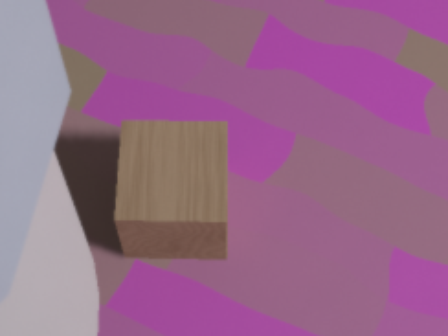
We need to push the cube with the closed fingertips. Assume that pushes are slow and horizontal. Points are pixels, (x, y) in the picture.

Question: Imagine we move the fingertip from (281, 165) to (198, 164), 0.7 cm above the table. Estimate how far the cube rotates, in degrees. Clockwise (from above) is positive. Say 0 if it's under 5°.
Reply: -34
